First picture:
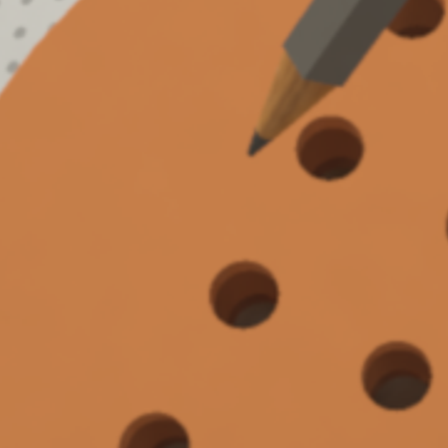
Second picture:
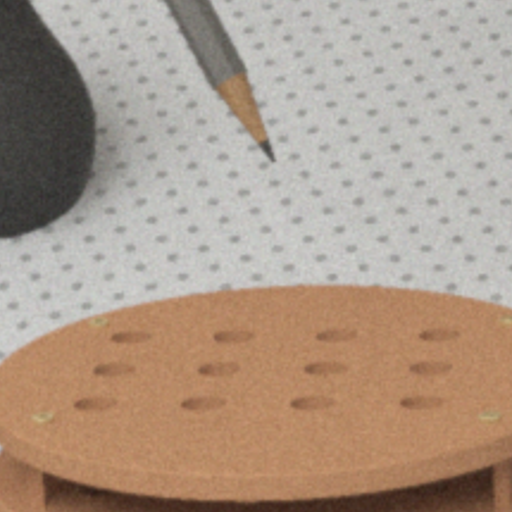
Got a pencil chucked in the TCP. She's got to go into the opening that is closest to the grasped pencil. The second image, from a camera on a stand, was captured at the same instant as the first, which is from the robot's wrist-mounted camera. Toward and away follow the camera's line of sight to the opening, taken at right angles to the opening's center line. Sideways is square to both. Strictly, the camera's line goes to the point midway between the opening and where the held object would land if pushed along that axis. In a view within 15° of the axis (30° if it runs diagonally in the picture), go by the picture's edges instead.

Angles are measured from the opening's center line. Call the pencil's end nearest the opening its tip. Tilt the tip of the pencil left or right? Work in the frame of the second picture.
Left
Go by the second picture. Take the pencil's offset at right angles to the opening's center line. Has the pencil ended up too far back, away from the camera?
Yes
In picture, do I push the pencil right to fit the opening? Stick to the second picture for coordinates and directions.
Yes
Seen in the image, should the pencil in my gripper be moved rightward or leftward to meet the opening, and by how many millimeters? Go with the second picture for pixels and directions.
Rightward, 5.5 mm
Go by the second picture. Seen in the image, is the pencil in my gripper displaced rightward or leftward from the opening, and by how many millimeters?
Leftward, 5.5 mm
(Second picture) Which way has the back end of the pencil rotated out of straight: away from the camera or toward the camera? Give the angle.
Away from the camera, 21°
